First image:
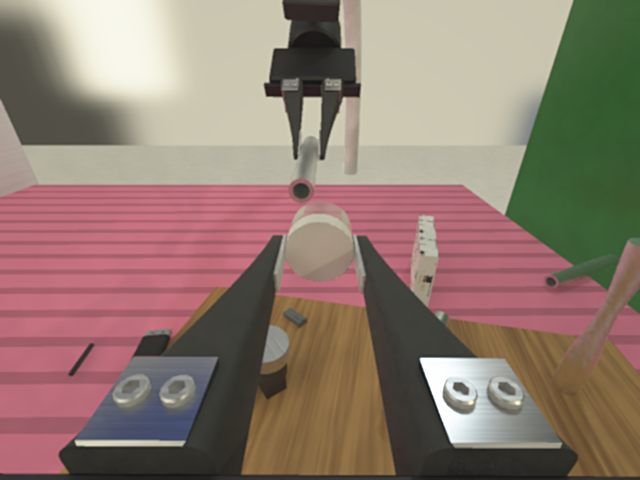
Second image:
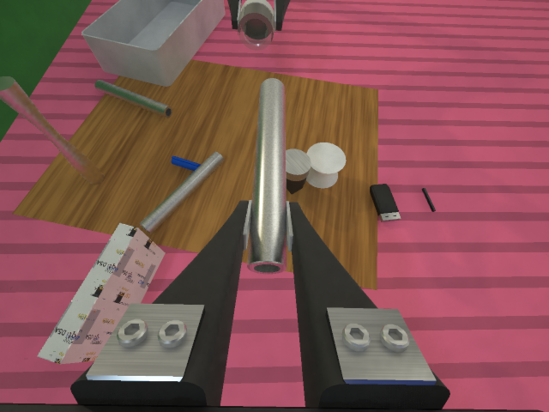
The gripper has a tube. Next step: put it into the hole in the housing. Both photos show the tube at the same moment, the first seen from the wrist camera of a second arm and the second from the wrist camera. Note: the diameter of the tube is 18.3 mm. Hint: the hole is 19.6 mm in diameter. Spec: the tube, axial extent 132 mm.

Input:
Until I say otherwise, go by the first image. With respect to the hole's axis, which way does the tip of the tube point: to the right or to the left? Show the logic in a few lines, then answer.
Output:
Tip at (301, 191)
50 mm back along its center line: (305, 168)
If it were straight, that would be at (307, 173)
The difference has a component of 2.1 px to the left
At about 1.18 px/mm, that's 2.1 / 1.18 = 1.8 mm
Its rear end leans asin(1.8 / 50) = 2° that way, so its tip points to the right
Final answer: Right

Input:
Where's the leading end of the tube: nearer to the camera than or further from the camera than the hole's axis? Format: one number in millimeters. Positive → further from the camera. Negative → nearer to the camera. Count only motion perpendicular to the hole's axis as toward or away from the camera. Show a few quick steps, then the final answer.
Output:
The first image: tip at (301, 191), hole at (321, 229)
The second image: tip at (272, 90), hole at (255, 32)
Let g be the gap along the axis, d the offset away from the first image's camera, and s the offset to the right in the first image
s ≈ -16.1 mm
In the first image it looks 25.9 mm out along the axis: 0.42 g - 0.9 d - 0.12 s = 25.9
In the second image it looks 31.9 mm out along the axis: 0.5 g + 0.81 d + 0.31 s = 31.9
Solving: g = 66.6 mm, d = 4.4 mm
Final answer: +4.4

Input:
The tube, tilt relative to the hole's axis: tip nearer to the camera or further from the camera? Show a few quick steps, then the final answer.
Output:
Tip at (301, 191)
50 mm back along its center line: (305, 168)
If it were straight, that would be at (307, 173)
The difference has a component of 4.4 px nearer to the camera
At about 1.17 px/mm, that's 4.4 / 1.17 = 3.8 mm
Its rear end leans asin(3.8 / 50) = 4° that way, so its tip points further from the camera
Final answer: Further
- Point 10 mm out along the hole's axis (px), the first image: (321, 222)
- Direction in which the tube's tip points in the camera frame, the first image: [-0.03, 0.52, -0.85]
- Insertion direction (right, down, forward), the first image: [-0.04, 0.45, -0.89]
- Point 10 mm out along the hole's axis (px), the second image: (254, 39)
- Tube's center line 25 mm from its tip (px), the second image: (271, 112)
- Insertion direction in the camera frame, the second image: [0.04, -0.89, 0.45]
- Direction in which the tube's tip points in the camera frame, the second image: [0.01, -0.85, 0.52]
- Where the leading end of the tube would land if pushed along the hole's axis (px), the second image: (275, 35)
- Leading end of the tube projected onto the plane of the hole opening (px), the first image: (288, 231)
